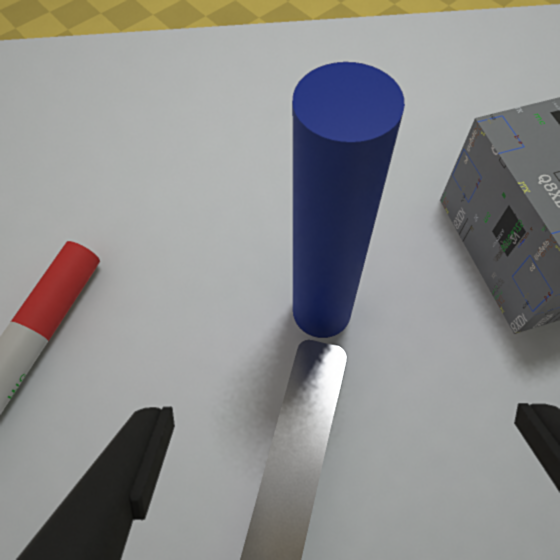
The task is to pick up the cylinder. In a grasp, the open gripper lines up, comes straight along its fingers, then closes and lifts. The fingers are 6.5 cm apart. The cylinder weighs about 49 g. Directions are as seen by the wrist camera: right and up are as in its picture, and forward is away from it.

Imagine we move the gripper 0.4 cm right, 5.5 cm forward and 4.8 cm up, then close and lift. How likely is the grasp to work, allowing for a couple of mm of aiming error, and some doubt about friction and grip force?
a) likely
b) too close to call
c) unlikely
a
